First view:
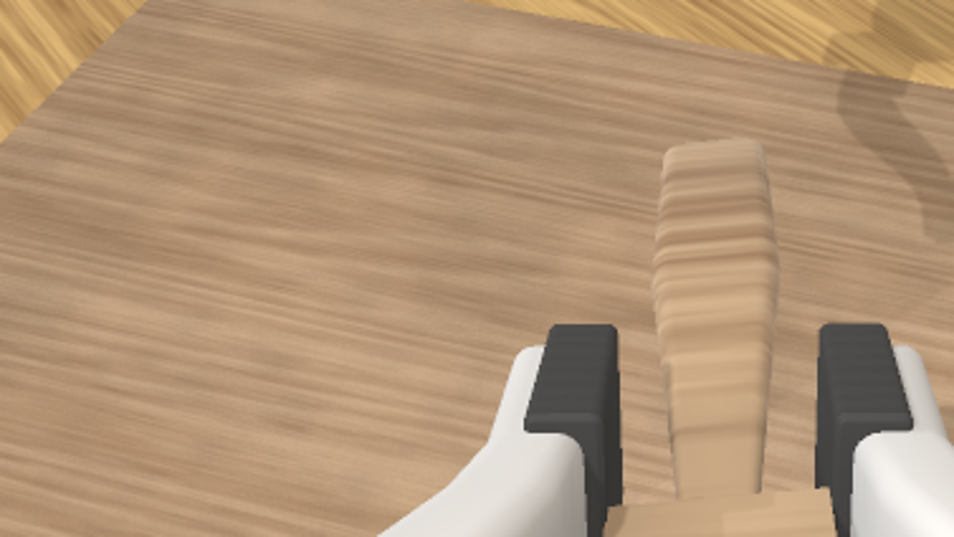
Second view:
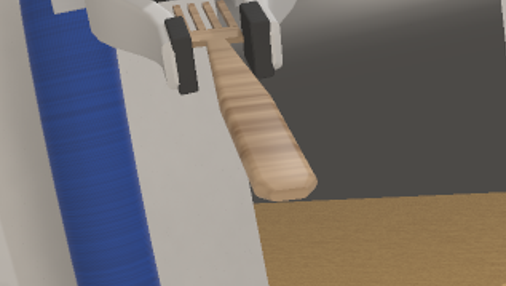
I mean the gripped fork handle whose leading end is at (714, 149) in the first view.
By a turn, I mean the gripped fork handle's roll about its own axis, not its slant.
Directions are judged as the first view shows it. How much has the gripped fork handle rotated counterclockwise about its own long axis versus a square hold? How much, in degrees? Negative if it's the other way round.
5

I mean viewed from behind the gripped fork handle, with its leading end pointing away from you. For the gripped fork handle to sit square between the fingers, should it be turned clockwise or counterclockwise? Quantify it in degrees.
5° clockwise
